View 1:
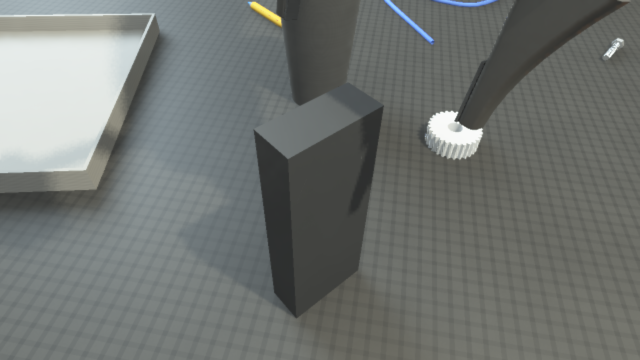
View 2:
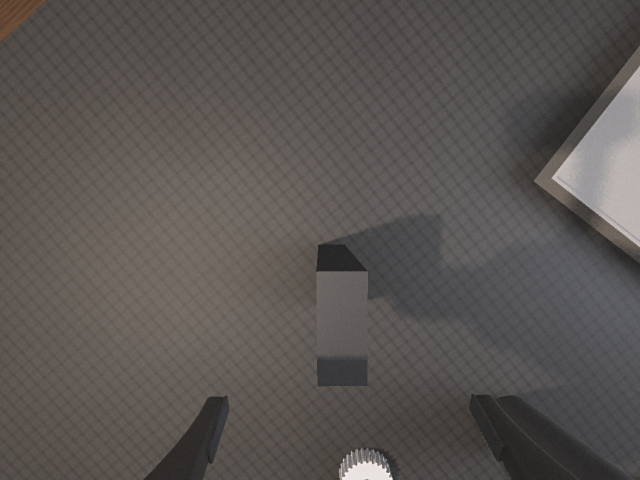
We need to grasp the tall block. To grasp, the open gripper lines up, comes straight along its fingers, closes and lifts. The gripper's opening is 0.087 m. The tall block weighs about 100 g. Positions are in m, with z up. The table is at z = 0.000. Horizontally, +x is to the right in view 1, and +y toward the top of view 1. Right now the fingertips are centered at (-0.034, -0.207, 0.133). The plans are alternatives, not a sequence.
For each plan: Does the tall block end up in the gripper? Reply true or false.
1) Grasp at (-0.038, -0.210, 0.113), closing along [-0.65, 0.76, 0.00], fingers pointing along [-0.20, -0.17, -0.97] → true
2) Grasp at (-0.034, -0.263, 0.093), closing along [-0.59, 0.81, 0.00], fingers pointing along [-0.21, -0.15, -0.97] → false
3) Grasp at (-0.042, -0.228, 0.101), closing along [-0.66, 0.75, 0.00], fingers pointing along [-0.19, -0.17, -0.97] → true
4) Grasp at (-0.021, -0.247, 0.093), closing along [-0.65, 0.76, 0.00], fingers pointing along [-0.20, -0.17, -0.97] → false
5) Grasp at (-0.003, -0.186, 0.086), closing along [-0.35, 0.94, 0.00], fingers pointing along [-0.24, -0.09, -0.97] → false
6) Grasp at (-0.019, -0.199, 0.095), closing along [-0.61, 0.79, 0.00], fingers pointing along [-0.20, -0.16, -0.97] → false
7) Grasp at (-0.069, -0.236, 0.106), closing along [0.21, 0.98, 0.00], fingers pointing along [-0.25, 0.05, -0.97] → false
